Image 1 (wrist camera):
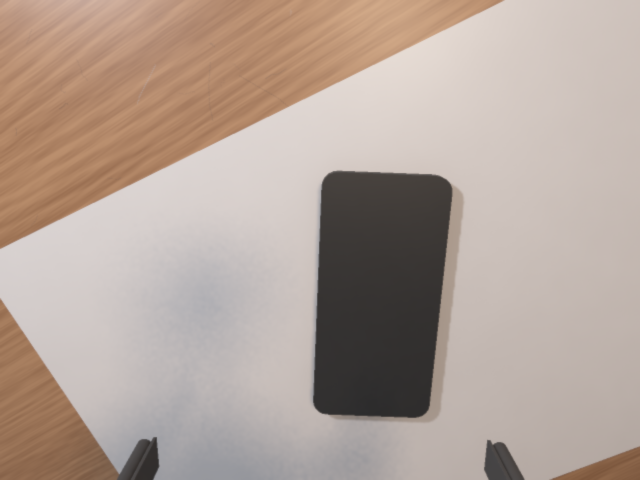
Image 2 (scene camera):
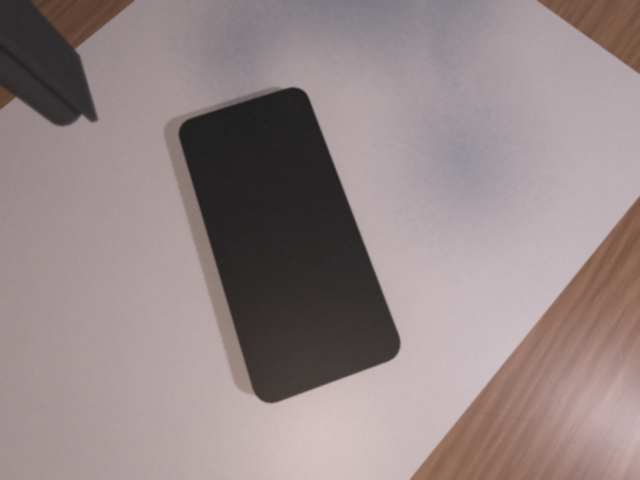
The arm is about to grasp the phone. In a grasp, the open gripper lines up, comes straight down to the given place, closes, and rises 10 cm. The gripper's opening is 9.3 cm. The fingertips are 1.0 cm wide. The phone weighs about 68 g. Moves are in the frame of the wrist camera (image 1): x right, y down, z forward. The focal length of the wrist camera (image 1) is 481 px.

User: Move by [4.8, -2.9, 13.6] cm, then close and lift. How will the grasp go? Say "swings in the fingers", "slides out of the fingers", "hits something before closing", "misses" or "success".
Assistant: hits something before closing

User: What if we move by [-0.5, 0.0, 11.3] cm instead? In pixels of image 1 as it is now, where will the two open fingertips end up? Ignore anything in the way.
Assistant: [221, 355] and [400, 357]
